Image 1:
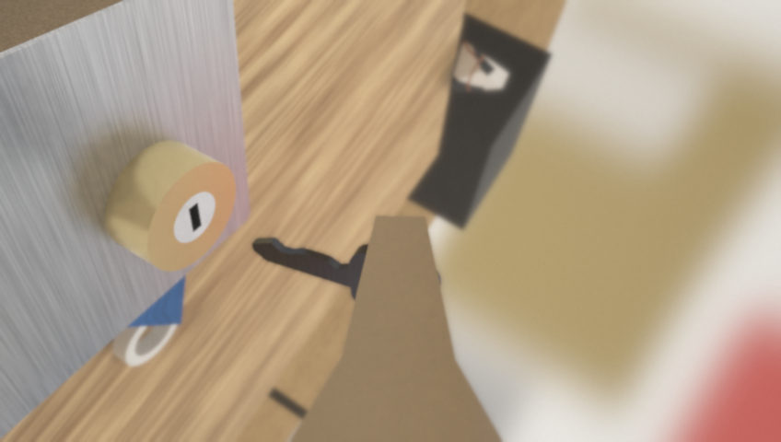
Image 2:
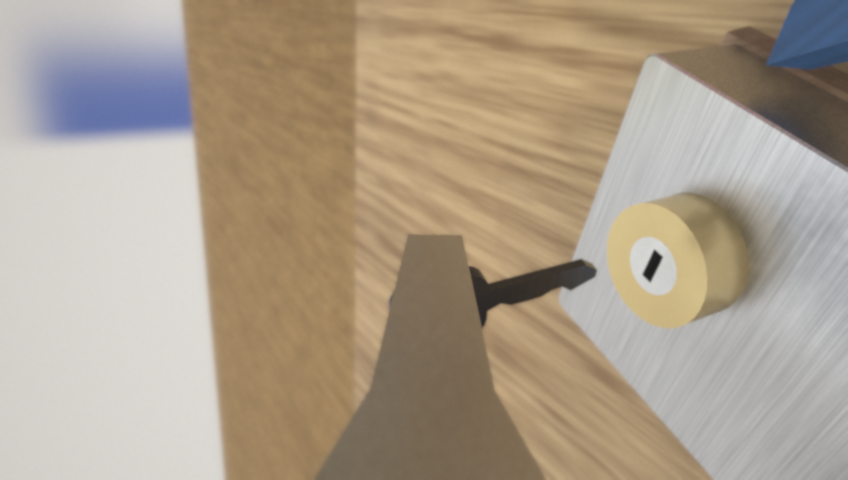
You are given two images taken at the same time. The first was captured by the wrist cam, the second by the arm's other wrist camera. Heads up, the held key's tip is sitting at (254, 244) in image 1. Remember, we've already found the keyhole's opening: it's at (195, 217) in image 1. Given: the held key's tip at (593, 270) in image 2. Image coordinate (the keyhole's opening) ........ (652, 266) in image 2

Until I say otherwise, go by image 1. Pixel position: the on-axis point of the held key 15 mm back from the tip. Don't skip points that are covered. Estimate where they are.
(313, 262)
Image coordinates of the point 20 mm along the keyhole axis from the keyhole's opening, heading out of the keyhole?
(265, 256)
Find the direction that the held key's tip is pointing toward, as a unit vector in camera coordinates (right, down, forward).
[-0.93, -0.26, 0.28]
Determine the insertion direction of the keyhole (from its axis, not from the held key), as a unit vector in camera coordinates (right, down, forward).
[-0.86, -0.43, 0.27]
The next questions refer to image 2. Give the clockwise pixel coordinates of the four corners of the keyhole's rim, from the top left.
(654, 248), (663, 256), (650, 283), (642, 274)
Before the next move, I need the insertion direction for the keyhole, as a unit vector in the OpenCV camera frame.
[0.88, -0.21, 0.42]
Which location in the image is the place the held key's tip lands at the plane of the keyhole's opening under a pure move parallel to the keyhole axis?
(646, 254)
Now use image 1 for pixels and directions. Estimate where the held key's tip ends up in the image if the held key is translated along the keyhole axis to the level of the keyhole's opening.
(203, 215)
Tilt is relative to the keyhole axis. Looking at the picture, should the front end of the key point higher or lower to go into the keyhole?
higher
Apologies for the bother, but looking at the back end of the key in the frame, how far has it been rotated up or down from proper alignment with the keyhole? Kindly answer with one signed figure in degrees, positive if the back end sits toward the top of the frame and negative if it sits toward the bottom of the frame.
+11°
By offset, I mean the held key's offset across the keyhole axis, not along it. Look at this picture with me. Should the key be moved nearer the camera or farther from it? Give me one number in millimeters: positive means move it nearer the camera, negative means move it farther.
+2.5 mm
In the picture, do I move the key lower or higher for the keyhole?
Move it lower in the picture.
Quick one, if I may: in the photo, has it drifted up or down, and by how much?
Up, 1.3 mm
